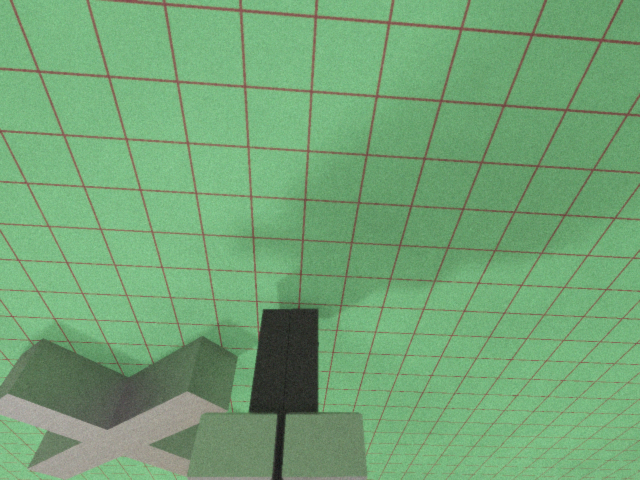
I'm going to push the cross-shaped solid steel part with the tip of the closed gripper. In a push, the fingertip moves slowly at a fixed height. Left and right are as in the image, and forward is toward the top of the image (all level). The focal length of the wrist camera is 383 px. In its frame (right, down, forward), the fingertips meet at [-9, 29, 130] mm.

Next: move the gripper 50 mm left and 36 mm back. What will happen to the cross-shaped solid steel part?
It slides along with almost no turn.
